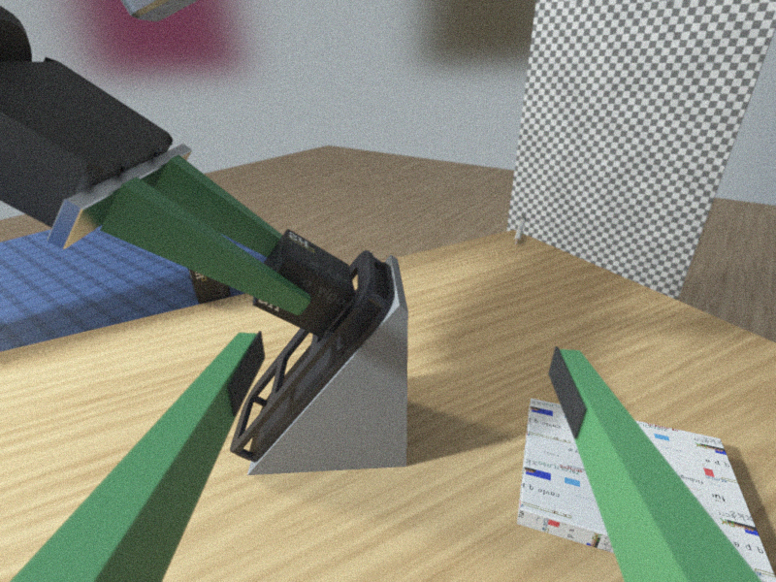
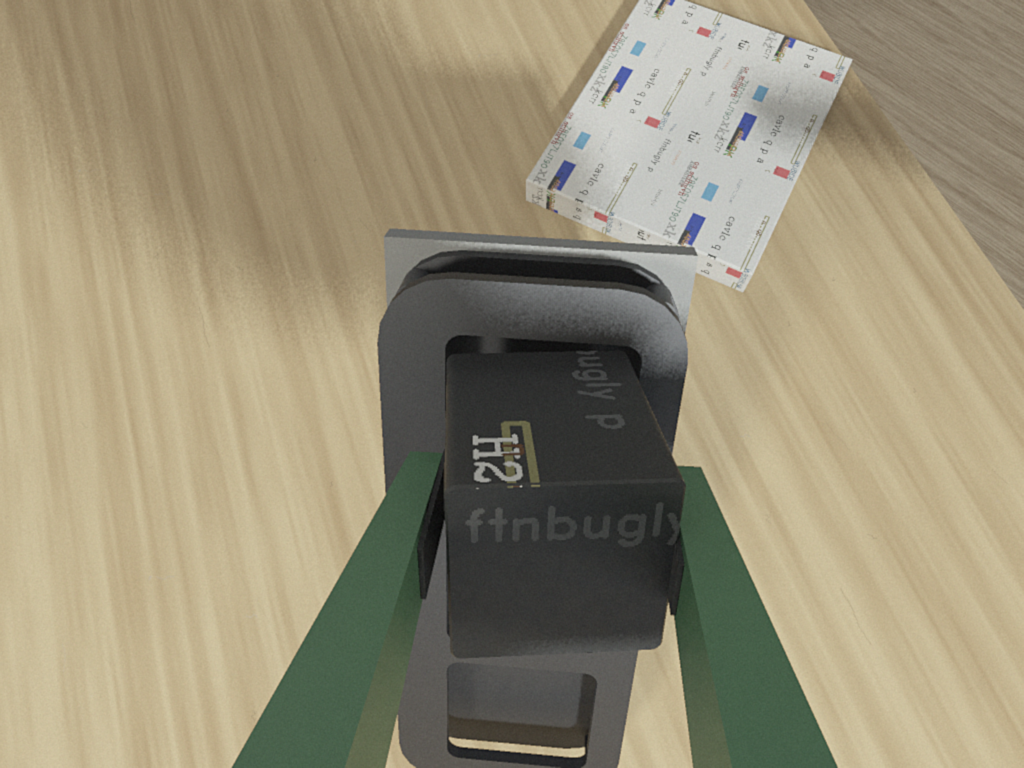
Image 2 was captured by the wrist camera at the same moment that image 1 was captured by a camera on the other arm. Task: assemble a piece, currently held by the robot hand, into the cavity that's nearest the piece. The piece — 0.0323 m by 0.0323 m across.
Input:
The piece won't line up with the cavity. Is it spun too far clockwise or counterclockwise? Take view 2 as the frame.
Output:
It's spun 1.5° too far counterclockwise.
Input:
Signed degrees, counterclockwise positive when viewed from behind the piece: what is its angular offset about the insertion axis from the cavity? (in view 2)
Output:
+1.5
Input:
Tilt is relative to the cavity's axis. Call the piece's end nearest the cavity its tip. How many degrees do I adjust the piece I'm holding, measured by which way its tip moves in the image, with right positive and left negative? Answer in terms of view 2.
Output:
8.2°
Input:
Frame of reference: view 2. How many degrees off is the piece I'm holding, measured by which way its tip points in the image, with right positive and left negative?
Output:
-8.2°
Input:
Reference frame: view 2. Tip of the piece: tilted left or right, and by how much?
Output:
Left by 8.2°
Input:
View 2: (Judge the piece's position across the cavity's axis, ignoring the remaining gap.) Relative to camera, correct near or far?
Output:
Far
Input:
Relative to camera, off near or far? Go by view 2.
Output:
Near
